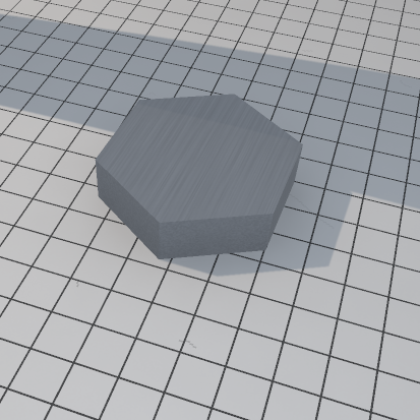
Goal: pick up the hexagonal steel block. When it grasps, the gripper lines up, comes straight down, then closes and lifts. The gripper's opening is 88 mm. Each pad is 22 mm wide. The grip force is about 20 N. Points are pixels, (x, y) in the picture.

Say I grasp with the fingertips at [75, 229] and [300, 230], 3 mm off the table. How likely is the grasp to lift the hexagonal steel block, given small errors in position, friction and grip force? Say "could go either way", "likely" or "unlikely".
could go either way
